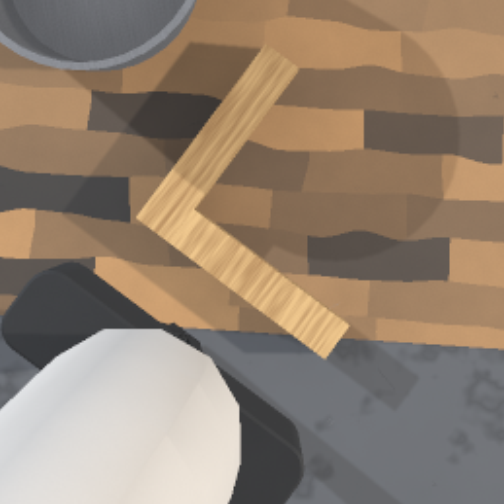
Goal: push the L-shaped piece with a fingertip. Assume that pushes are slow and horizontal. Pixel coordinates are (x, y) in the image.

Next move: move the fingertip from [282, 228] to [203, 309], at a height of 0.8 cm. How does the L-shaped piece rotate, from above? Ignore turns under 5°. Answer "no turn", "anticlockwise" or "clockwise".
clockwise
